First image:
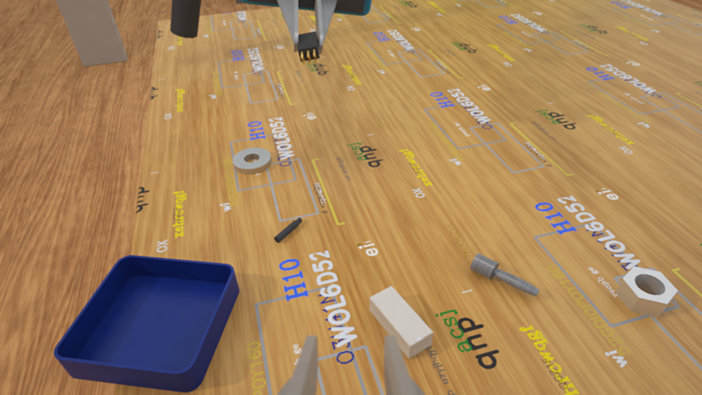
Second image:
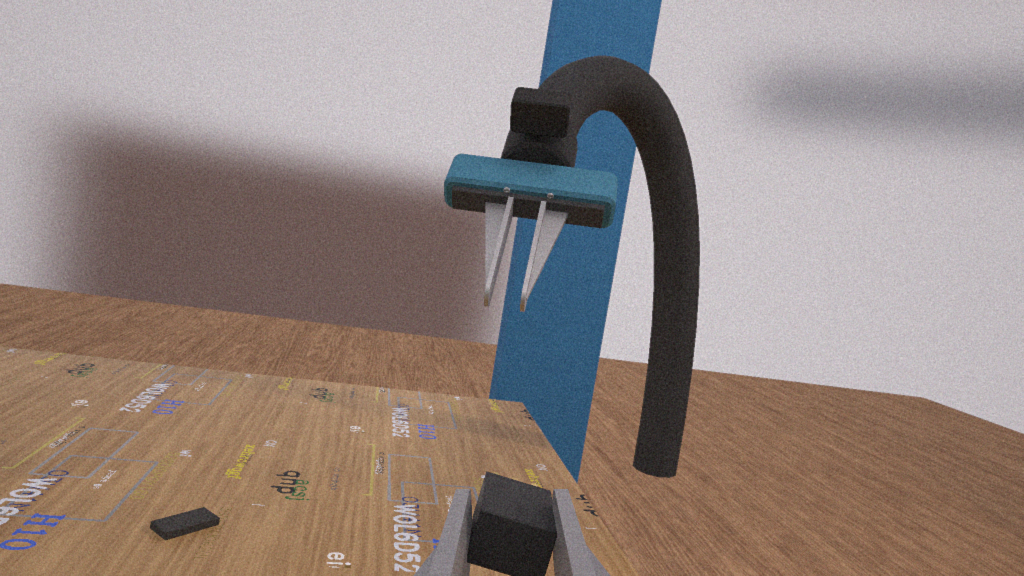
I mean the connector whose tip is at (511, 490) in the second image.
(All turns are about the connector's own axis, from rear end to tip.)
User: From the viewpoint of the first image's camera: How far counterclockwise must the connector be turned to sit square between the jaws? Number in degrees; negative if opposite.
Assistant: -17
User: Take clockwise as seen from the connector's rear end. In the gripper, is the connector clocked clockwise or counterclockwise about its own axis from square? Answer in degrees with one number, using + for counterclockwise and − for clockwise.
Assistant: -17
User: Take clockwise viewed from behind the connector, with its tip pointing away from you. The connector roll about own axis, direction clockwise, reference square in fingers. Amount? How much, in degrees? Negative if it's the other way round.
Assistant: 17
